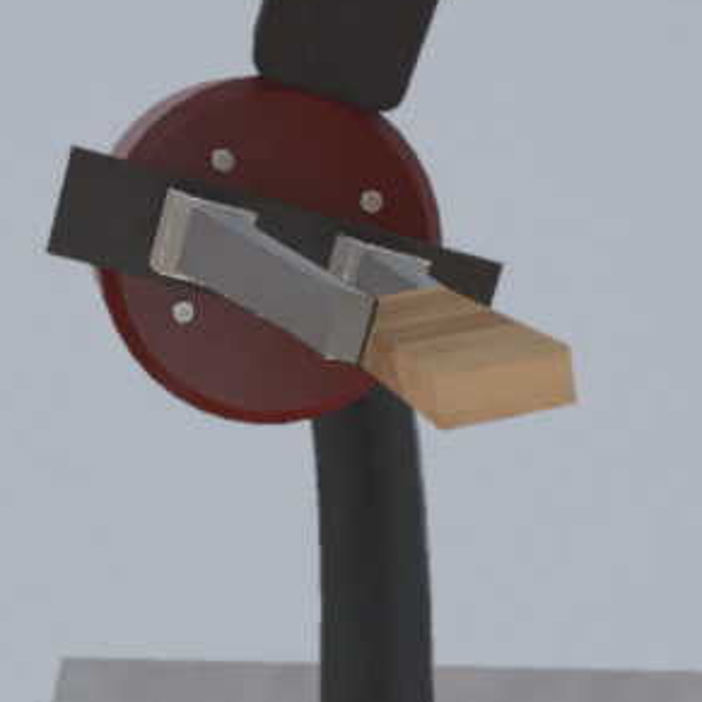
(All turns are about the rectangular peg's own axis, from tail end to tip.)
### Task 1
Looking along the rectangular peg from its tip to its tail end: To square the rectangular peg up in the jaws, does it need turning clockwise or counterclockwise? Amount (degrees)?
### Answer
25° clockwise
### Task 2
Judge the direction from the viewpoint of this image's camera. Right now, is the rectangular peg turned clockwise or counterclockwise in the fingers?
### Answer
Counterclockwise
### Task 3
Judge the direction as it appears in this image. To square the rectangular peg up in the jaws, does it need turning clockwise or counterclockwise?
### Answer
Clockwise
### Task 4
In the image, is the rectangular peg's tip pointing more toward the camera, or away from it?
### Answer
Toward
